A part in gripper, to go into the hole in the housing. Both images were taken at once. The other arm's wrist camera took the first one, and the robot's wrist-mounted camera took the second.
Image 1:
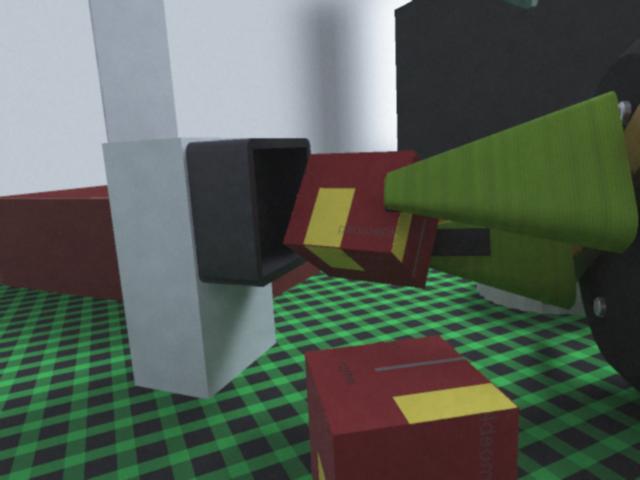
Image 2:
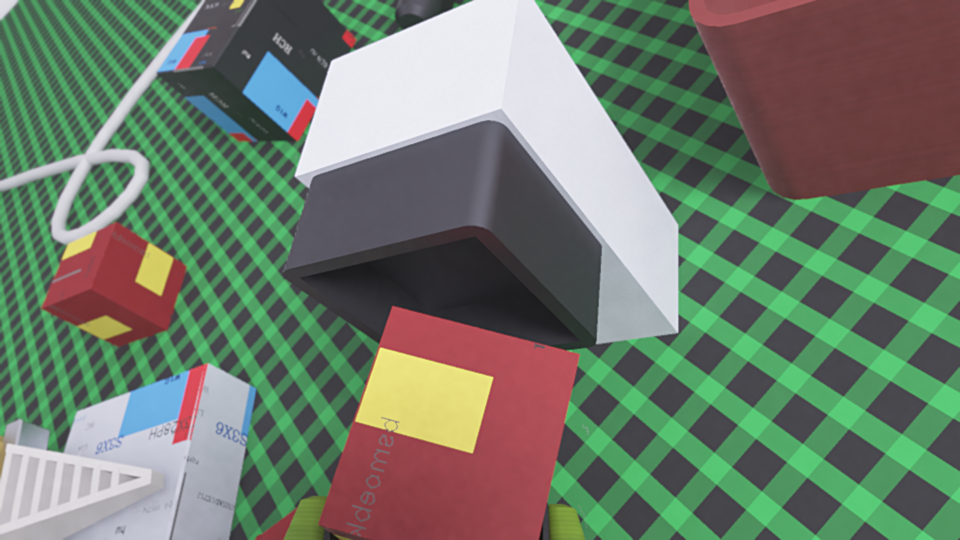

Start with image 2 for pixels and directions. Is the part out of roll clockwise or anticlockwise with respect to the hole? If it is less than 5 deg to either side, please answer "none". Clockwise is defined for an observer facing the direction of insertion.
clockwise

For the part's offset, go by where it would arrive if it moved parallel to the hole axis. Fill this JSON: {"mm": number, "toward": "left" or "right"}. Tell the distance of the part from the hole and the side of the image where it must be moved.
{"mm": 7.5, "toward": "left"}

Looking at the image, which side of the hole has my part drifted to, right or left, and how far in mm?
Right, 7.5 mm

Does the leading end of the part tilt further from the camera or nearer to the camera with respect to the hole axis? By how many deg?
6 deg nearer
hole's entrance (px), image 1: [286, 206]
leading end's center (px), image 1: [320, 218]
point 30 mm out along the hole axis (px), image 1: [388, 206]
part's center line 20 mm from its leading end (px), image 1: [382, 221]
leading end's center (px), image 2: [483, 360]
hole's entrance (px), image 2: [443, 310]
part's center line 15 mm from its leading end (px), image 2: [457, 452]
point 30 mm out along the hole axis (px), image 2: [410, 495]
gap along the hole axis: 7.6 mm
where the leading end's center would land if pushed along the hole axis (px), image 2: [489, 317]
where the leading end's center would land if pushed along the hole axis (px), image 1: [296, 218]
